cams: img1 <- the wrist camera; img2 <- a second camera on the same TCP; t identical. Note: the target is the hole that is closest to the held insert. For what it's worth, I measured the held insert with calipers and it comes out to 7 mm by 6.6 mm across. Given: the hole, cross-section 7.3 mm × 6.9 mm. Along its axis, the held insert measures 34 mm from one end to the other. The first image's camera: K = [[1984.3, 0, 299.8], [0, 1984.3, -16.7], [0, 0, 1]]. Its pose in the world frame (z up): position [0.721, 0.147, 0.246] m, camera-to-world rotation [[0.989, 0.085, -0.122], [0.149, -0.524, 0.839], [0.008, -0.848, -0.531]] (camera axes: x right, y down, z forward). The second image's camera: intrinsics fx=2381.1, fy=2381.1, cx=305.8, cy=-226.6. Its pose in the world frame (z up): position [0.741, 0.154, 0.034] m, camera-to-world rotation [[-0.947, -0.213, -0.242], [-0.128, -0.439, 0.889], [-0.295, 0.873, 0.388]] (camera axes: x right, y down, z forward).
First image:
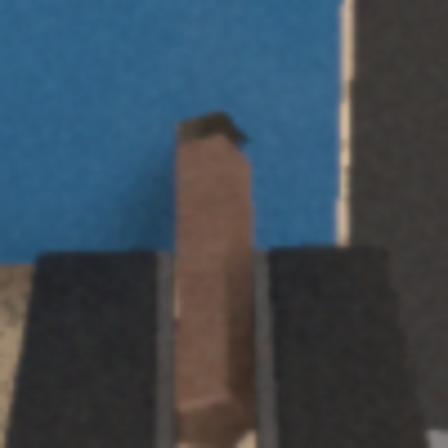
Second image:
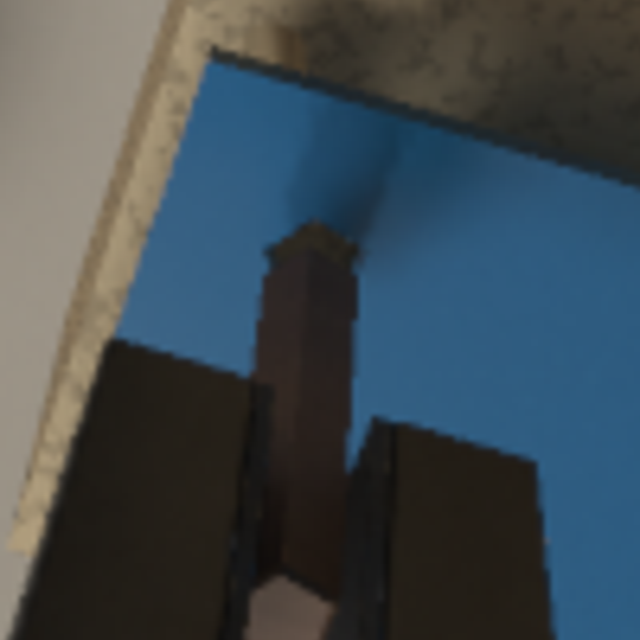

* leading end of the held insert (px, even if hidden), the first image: (210, 160)
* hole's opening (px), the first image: (209, 143)
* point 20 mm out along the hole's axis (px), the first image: (210, 284)
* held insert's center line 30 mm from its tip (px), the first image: (213, 390)
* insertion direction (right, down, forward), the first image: [-0.04, -0.53, 0.85]
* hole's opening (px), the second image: (315, 265)
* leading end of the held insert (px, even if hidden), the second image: (311, 285)
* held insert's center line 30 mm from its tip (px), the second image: (286, 570)
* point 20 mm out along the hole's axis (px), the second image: (298, 440)
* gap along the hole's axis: 3 mm
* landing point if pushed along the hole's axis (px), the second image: (313, 264)
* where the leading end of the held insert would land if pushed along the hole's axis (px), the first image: (210, 143)
